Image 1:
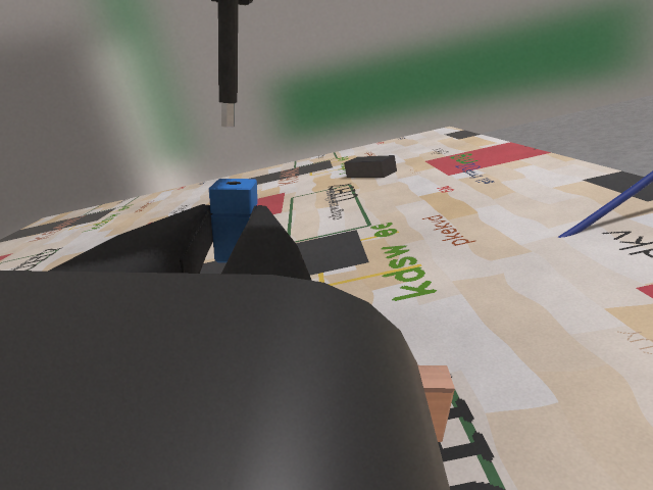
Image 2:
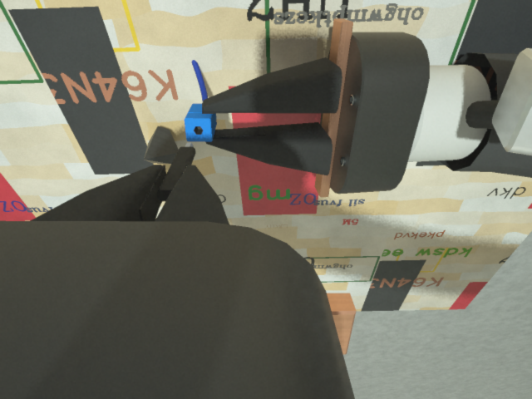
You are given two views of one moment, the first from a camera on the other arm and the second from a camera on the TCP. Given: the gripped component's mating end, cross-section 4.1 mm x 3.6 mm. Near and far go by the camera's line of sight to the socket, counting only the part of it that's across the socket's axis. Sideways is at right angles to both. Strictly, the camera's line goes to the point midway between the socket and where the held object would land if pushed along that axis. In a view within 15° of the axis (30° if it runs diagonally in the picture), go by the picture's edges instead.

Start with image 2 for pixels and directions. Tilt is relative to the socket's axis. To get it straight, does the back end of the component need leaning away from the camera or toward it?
Away from the camera
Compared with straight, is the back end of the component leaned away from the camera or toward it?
Toward the camera
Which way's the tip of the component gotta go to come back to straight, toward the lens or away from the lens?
Toward
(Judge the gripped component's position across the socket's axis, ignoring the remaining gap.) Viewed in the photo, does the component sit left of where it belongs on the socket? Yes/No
Yes
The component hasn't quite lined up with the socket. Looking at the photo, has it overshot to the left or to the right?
It has overshot to the left.
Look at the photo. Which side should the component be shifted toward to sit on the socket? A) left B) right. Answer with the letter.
B
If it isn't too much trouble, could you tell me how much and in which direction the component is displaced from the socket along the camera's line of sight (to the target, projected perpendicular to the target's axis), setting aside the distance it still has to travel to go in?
2 mm away from the camera
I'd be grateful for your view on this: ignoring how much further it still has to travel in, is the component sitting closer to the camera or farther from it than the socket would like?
farther
